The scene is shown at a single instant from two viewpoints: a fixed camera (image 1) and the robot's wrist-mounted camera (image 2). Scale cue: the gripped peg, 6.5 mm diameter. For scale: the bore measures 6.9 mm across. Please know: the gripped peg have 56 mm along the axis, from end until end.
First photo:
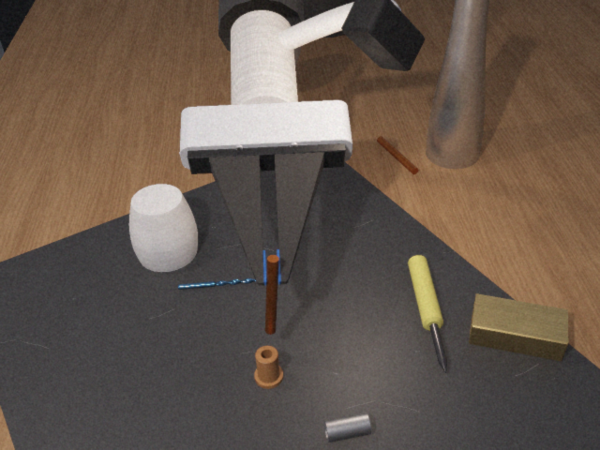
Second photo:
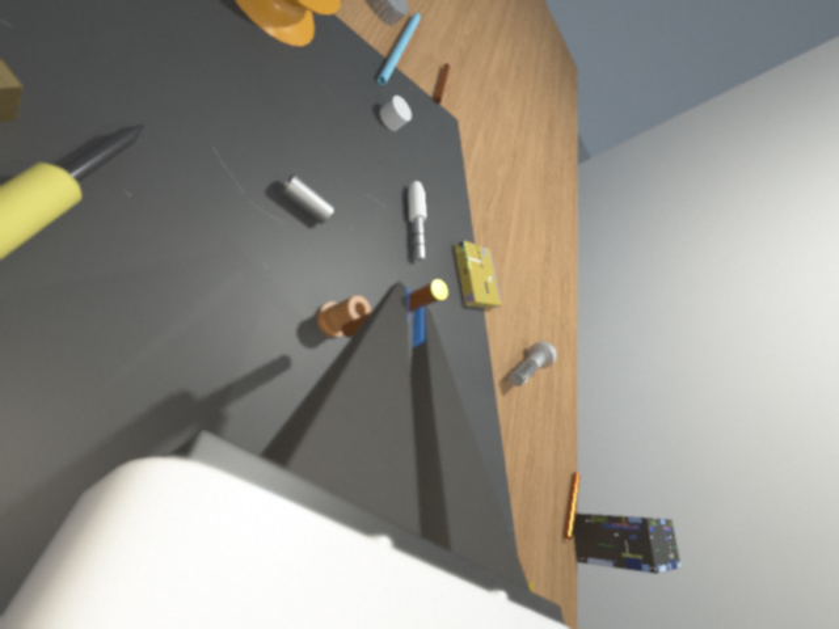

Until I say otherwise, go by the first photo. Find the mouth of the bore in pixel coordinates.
x=266, y=354

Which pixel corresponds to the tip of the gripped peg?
x=270, y=330

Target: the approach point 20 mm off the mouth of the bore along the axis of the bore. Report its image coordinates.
x=264, y=331

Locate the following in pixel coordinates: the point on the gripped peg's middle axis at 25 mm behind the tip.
x=271, y=300

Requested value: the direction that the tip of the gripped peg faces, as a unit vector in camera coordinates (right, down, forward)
[-0.05, 0.80, 0.60]

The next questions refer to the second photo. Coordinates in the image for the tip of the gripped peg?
x=347, y=330

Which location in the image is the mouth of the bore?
x=360, y=308

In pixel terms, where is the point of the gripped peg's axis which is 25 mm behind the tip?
x=382, y=314

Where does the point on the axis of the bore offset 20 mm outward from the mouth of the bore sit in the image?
x=390, y=296

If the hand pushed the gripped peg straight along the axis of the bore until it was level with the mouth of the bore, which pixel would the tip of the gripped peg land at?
x=343, y=332

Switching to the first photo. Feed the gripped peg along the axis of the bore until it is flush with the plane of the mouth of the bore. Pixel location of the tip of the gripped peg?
x=270, y=333

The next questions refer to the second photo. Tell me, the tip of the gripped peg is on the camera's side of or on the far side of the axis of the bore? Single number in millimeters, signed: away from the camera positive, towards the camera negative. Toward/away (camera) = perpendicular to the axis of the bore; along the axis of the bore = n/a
-14

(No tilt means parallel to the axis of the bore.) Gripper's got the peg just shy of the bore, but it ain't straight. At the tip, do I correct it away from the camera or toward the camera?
Toward

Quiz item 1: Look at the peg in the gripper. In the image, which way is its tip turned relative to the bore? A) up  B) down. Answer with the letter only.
B

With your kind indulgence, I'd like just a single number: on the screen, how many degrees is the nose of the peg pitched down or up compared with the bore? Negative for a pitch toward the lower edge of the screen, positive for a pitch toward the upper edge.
-3°
